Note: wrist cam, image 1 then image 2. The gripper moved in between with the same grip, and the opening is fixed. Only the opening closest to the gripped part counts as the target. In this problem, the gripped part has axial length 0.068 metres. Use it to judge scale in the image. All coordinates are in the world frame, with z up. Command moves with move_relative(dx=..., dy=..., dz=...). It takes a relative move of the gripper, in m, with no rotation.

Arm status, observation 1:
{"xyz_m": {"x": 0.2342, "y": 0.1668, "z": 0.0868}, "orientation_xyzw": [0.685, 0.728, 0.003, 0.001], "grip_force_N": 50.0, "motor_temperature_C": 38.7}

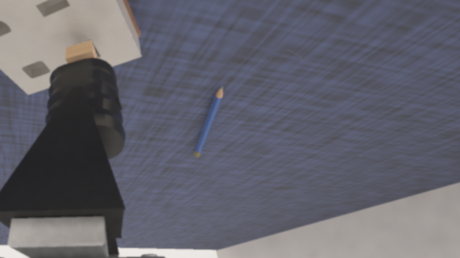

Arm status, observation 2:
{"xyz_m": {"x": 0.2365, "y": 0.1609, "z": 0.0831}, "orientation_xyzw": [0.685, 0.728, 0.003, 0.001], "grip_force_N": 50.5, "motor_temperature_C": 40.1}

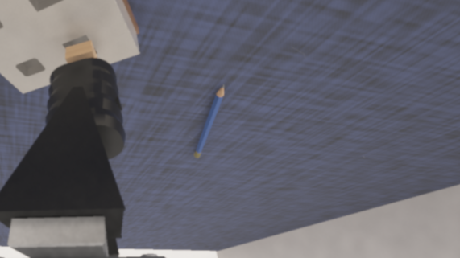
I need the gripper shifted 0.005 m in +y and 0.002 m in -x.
move_relative(dx=-0.0020, dy=0.0050, dz=0.0000)
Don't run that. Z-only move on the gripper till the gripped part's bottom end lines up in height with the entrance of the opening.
move_relative(dx=0.0000, dy=0.0000, dz=-0.0051)
